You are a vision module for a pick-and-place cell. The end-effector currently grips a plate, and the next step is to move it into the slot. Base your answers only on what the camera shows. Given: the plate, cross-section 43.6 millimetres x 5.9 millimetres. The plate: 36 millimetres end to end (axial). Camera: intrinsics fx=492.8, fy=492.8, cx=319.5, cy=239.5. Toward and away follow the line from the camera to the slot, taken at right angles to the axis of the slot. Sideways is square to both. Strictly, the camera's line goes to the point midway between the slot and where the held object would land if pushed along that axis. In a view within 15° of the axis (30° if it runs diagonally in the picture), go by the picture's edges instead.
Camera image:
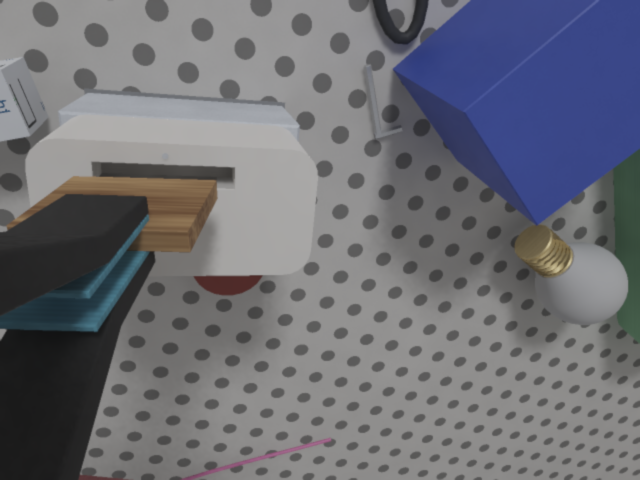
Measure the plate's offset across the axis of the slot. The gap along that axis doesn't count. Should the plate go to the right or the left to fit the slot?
It should go to the right.
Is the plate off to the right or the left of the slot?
It's off to the left.
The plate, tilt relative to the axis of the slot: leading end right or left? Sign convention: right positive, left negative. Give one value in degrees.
+10
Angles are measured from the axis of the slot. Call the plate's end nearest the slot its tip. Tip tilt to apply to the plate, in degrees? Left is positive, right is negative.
+10°
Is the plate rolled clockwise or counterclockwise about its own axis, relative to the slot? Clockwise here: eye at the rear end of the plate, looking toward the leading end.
counterclockwise
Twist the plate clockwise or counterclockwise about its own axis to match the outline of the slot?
clockwise
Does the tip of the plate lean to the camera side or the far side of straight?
It leans to the camera side, by 8°.
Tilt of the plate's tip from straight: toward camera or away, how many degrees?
Toward, 8°
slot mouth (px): (165, 176)
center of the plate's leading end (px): (146, 187)
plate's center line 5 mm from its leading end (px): (141, 193)
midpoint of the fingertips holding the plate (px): (111, 229)
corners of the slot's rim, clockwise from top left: (91, 162), (235, 167), (234, 189), (93, 185)
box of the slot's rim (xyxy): [91, 162, 235, 189]
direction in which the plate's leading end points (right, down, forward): [0.00, -0.45, 0.89]
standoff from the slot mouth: 0.0126 m
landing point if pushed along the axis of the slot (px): (150, 175)
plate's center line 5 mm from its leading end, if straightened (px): (144, 192)
